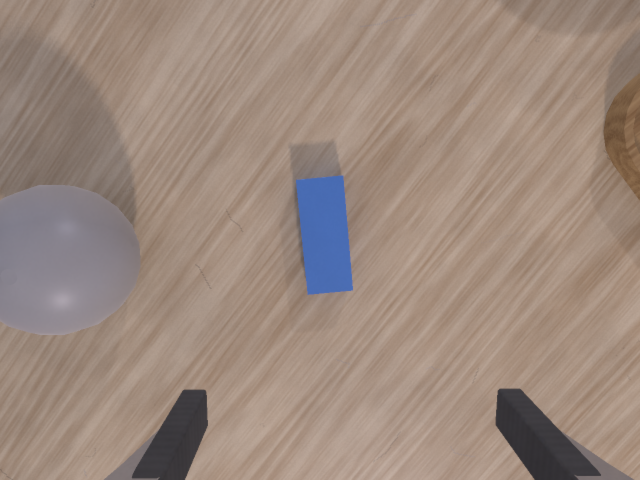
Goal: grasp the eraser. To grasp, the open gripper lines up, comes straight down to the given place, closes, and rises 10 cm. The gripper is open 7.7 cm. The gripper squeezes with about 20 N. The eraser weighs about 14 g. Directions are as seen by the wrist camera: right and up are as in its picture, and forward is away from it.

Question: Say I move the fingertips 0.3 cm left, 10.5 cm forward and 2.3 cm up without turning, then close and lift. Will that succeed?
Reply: No

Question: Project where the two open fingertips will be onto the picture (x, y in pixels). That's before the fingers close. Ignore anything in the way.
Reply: (255, 283) and (407, 283)

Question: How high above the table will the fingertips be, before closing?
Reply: 1.5 cm
